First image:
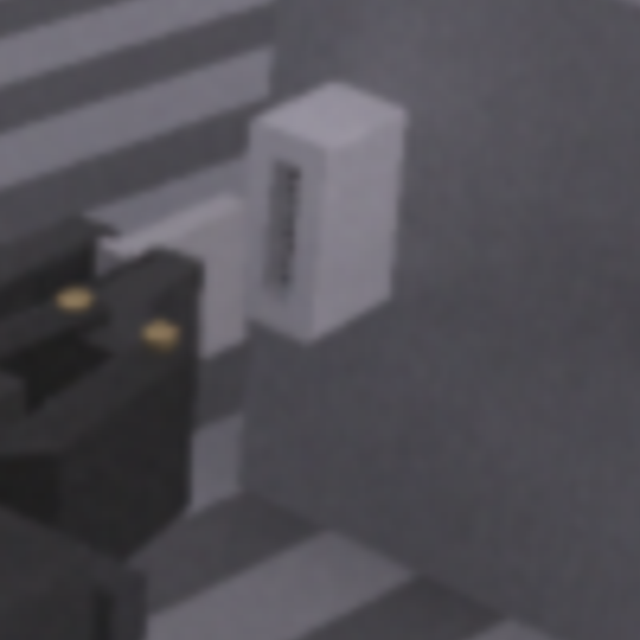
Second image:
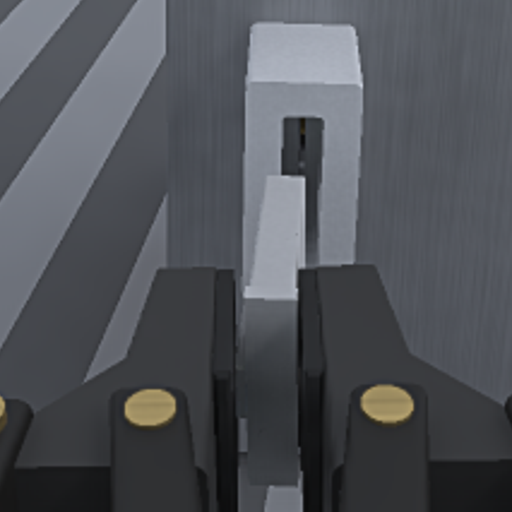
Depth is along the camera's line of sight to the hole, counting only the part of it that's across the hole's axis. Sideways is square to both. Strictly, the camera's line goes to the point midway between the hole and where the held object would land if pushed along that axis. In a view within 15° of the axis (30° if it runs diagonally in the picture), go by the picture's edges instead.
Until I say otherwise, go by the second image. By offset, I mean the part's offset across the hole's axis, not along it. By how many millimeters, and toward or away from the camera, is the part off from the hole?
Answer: 3 mm away from the camera.
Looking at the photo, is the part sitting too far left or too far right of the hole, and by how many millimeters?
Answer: Too far left, 2 mm
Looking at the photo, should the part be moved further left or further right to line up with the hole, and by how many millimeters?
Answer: Further right, 2 mm
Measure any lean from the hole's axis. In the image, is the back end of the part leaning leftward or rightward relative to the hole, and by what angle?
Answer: Leftward, 3°
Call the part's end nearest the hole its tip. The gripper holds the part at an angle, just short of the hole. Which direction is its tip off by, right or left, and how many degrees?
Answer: Right, 3 degrees
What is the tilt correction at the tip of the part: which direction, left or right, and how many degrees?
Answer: Left, 3°
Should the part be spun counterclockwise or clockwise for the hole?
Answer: Clockwise
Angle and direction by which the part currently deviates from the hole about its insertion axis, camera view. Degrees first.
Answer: 2° counterclockwise
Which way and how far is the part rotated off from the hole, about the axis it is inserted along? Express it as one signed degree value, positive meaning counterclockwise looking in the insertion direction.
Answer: +2°
